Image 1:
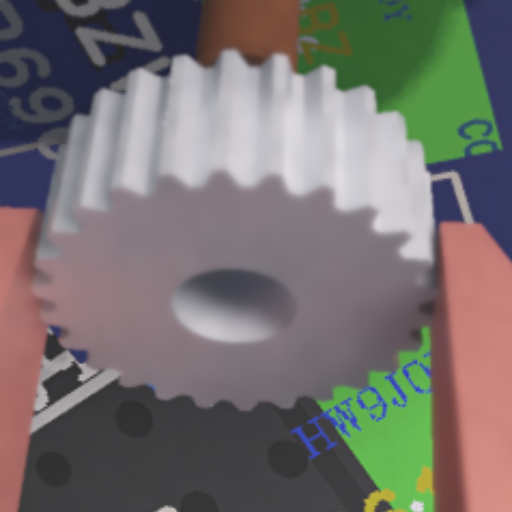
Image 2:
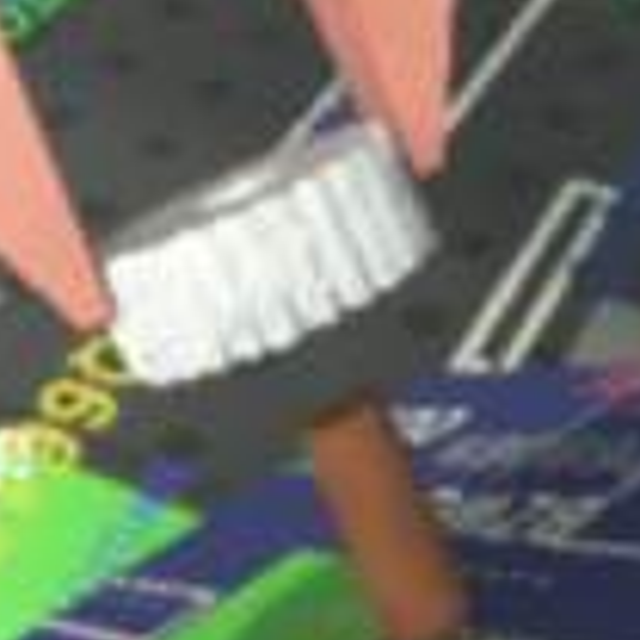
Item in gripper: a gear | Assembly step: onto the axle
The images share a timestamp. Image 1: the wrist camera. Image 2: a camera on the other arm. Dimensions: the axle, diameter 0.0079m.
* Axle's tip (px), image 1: (244, 87)
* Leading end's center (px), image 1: (241, 192)
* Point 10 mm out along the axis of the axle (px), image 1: (235, 186)
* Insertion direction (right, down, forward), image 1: [0.07, -0.76, 0.64]
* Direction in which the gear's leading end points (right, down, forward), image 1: [0.05, -0.76, 0.64]
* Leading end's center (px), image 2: (285, 305)
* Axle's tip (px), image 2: (340, 412)
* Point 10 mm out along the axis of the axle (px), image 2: (290, 298)
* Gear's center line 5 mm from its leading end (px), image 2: (259, 248)
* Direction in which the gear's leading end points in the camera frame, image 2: [0.40, 0.91, 0.13]
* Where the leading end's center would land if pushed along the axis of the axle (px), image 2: (331, 411)
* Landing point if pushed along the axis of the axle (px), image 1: (249, 100)

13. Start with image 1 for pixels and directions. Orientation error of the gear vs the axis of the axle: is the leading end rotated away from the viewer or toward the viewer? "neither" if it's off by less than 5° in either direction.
neither

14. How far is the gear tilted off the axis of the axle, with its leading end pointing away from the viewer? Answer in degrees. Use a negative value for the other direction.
0

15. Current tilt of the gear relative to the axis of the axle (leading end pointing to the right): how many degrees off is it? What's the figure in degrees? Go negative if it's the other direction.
-1

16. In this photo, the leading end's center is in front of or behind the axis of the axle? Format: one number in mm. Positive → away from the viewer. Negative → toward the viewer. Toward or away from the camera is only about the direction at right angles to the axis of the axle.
1.3

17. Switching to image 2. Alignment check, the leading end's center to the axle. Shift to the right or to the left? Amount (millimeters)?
Right, 0.6 mm
